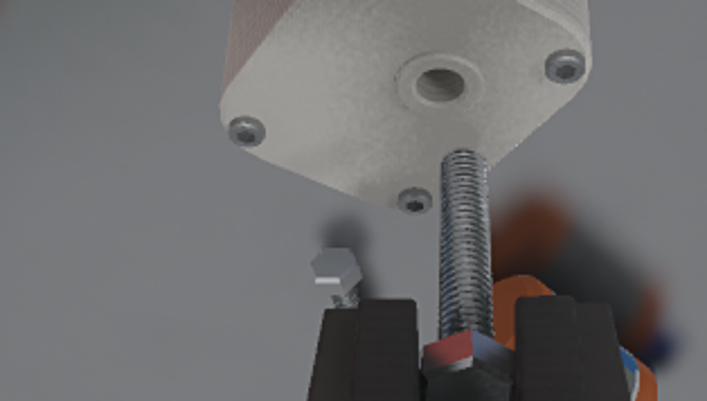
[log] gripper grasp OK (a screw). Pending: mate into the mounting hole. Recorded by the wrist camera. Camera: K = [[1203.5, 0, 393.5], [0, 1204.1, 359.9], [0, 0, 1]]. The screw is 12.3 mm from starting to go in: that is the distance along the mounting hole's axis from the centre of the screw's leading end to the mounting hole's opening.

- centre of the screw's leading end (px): [463, 165]
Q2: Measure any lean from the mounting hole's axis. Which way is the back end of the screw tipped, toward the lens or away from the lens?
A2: Toward the lens
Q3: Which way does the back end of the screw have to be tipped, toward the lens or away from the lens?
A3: Away from the lens
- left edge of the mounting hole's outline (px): [415, 88]
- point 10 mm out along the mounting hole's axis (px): [439, 150]
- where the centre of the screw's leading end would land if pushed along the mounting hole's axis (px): [463, 89]
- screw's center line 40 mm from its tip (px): [467, 398]
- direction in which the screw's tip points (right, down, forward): [0.03, -0.70, 0.72]
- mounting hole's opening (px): [440, 88]
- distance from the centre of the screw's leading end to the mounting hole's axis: 2.9 mm
